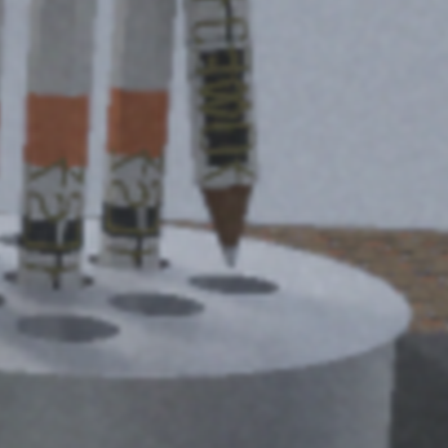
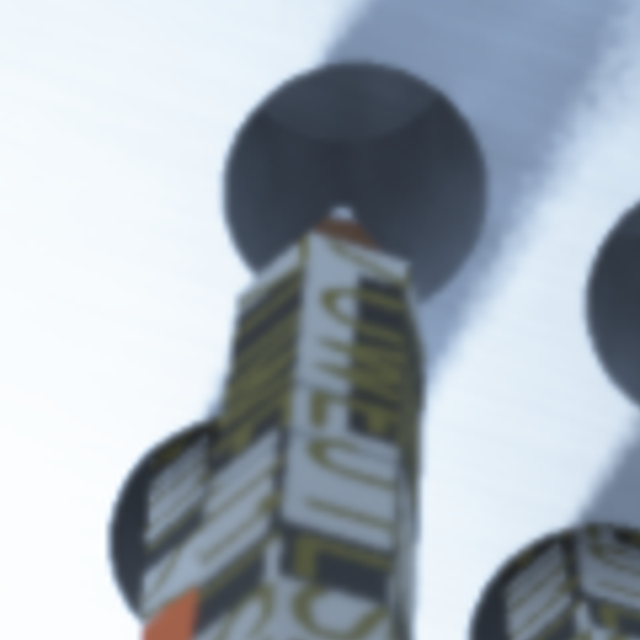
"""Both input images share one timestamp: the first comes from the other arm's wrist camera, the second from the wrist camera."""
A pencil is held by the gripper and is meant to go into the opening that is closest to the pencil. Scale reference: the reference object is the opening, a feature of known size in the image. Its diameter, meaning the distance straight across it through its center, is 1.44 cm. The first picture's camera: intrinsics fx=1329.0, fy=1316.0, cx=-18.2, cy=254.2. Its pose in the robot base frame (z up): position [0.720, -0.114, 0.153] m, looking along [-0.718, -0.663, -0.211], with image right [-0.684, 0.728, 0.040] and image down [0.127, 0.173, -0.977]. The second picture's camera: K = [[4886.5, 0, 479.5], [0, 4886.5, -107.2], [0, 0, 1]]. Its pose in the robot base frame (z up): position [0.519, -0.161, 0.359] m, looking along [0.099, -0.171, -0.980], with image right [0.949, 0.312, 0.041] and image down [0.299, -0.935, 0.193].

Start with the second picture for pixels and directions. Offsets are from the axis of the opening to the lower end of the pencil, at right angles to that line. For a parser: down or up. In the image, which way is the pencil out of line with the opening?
down
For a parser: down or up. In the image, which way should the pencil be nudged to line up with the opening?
up
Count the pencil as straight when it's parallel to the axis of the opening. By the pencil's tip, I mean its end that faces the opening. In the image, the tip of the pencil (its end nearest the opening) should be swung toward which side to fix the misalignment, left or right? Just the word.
left
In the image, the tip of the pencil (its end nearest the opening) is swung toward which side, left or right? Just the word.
right
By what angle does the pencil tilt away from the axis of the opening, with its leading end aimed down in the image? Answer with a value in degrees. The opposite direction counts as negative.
-9
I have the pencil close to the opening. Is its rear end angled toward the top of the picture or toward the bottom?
Bottom
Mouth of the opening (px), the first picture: (233, 284)
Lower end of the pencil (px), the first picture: (231, 267)
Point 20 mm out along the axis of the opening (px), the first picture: (243, 158)
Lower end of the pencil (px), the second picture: (340, 217)
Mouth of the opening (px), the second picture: (354, 192)
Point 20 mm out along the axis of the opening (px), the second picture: (361, 294)
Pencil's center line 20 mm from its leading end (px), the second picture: (327, 380)
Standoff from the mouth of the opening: 0.0024 m
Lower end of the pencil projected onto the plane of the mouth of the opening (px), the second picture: (340, 206)
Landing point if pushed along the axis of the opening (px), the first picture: (229, 282)
